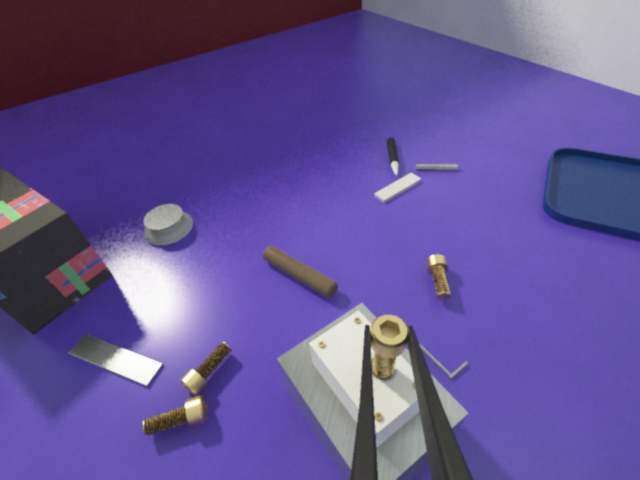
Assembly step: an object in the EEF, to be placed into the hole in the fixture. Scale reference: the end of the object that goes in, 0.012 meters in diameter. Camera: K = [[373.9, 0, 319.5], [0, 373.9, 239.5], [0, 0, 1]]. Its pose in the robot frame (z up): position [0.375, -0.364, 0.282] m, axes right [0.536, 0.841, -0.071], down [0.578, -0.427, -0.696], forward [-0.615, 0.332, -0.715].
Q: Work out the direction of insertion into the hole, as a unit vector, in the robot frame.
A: [0.00, 0.00, -1.00]

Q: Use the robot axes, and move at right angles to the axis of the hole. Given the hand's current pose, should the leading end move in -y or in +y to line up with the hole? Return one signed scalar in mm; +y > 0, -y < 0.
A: 1

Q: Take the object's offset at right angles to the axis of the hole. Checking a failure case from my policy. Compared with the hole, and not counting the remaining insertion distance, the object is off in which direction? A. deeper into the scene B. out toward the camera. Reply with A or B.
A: B

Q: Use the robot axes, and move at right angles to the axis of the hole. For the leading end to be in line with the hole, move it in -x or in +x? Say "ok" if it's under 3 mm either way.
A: ok

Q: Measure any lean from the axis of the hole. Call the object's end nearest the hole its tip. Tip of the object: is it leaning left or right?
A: Left.

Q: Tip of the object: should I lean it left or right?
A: Right.

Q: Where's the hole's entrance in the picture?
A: (382, 368)

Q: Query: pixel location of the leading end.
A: (382, 368)

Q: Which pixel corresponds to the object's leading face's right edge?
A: (393, 370)

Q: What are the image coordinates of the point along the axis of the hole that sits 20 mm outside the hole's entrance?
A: (384, 351)

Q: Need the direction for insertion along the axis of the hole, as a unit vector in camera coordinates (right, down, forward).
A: [0.07, 0.70, 0.71]

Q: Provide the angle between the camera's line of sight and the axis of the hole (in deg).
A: 26

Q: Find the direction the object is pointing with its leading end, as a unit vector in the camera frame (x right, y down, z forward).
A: [0.04, 0.70, 0.72]

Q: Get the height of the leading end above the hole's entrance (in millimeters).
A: 2

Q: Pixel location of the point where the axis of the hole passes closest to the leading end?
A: (382, 366)

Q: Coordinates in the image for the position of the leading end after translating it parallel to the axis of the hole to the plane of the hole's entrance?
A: (382, 369)

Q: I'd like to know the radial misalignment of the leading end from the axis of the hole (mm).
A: 1
